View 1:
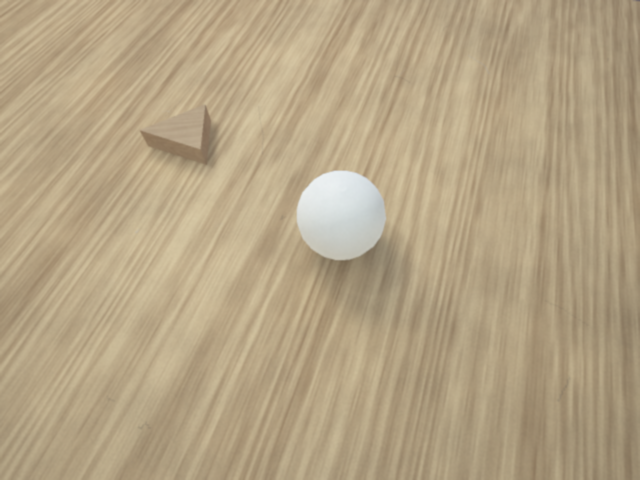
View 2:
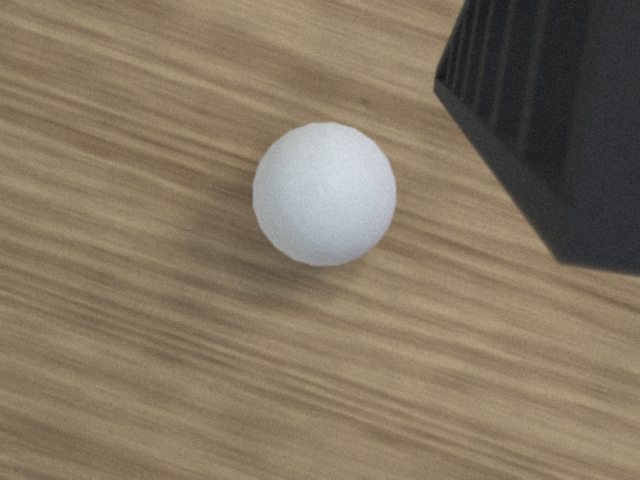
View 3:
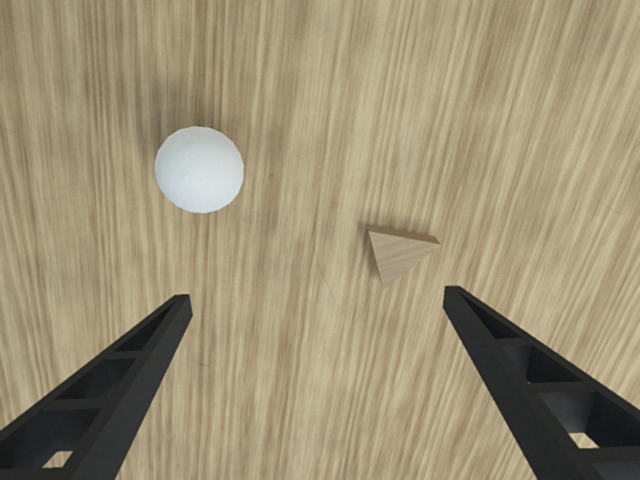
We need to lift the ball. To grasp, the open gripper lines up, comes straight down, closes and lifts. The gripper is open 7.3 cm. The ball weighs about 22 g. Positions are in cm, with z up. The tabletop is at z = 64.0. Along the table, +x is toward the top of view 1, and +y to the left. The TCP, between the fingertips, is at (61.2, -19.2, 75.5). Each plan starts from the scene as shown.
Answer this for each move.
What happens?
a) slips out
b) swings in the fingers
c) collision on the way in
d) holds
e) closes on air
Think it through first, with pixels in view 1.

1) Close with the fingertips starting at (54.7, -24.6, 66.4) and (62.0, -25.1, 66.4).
Open fingertips: (350, 281) and (355, 151)
Their height above the table: 2.4 cm
Way in: clear.
The fingers overlap it by 1.7 cm from their tips.
Width at the pads: 3.9 cm
Once gripped, the pads press on it about 15° from head-on.
Weight: about 22 g
Center of mass: (341, 215), 0.6 cm horizontally from the middle of where it's gripped
The pads can hold that.
Answer: d

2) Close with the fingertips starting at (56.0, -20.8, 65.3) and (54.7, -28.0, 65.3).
Open fingertips: (266, 266) and (426, 290)
Their height above the table: 1.3 cm
Way in: clear.
Between the pads: nothing. They close 0.4 cm to the side of it.
Answer: e

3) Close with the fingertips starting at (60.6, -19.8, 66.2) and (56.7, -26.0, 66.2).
Open fingertips: (250, 175) and (379, 241)
Their height above the table: 2.2 cm
Way in: clear.
The fingers overlap it by 1.9 cm from their tips.
Width at the pads: 4.0 cm
Once gripped, the pads press on it about 10° from head-on.
Weight: about 22 g
Center of mass: (341, 215), 0.4 cm horizontally from the middle of where it's gripped
The pads can hold that.
Answer: d

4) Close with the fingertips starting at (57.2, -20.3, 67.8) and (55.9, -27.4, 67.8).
Open fingertips: (246, 214) and (421, 237)
Their height above the table: 3.8 cm
Way in: clear.
Between the pads: nothing. They close 0.2 cm short of it.
Answer: e

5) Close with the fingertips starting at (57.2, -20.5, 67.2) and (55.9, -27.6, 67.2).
Open fingertips: (253, 222) and (423, 245)
Their height above the table: 3.2 cm
Way in: clear.
The fingers overlap it by 0.5 cm from their tips.
They meet a corner or a slope.
That's too steep for friction to hold.
Answer: a

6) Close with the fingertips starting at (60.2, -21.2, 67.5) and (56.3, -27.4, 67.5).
Open fingertips: (274, 164) and (417, 233)
Their height above the table: 3.5 cm
Way in: clear.
The fingers overlap it by 0.7 cm from their tips.
They meet a corner or a slope.
That's too steep for friction to hold.
Answer: a

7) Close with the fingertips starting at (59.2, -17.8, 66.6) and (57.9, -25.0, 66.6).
Open fingertips: (203, 194) and (355, 214)
Their height above the table: 2.6 cm
Way in: a finger hits the ball at (358, 192).
Answer: c

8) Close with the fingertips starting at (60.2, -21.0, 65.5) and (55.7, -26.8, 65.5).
Open fingertips: (275, 191) and (398, 268)
Their height above the table: 1.5 cm
Way in: clear.
The fingers overlap it by 2.7 cm from their tips.
Width at the pads: 4.0 cm
Once gripped, the pads press on it head-on.
Weight: about 22 g
Center of mass: (341, 215), 0.4 cm horizontally from the middle of where it's gripped
The pads can hold that.
Answer: d
